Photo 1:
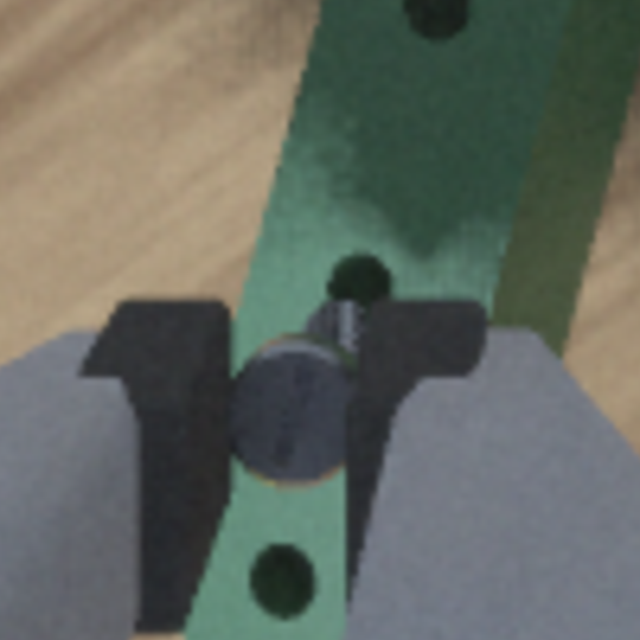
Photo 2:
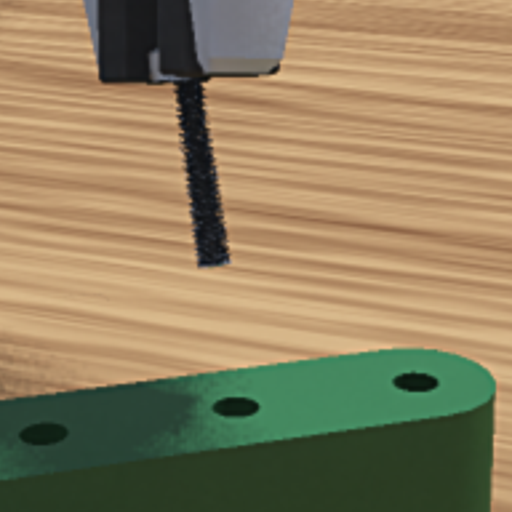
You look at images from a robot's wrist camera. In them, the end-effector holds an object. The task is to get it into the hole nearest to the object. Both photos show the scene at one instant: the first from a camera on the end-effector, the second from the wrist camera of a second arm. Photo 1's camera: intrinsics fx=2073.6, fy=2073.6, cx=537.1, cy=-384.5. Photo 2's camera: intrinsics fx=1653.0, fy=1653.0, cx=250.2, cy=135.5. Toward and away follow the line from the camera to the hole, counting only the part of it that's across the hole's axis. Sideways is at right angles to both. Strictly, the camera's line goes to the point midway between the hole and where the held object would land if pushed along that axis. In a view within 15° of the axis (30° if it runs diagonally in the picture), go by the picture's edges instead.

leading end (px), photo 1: [336, 330]
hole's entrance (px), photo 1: [361, 290]
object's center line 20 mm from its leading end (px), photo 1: [302, 400]
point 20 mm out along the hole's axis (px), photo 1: [251, 342]
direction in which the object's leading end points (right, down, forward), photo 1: [0.00, 0.15, 0.99]
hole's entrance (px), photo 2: [235, 407]
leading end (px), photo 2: [214, 265]
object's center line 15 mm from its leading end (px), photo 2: [194, 127]
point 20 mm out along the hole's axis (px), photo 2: [234, 233]
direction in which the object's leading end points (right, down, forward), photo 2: [0.14, 0.99, 0.06]
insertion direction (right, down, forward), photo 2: [0.01, 0.96, 0.28]
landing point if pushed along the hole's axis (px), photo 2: [216, 394]
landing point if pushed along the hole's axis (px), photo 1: [412, 291]

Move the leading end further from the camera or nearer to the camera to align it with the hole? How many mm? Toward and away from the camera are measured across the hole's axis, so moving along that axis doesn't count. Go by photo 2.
nearer, 3 mm

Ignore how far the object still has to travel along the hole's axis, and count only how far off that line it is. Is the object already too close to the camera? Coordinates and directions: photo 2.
No

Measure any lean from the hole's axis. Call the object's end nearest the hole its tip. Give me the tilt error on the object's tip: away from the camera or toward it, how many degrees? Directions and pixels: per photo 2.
Toward the camera, 13°

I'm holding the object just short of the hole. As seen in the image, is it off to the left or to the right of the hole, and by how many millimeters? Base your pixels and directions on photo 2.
To the left, 2 mm

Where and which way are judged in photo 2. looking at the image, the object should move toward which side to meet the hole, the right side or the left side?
the right side

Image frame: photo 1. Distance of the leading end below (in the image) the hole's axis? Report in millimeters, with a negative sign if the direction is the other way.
2

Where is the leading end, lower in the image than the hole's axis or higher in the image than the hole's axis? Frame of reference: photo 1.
lower
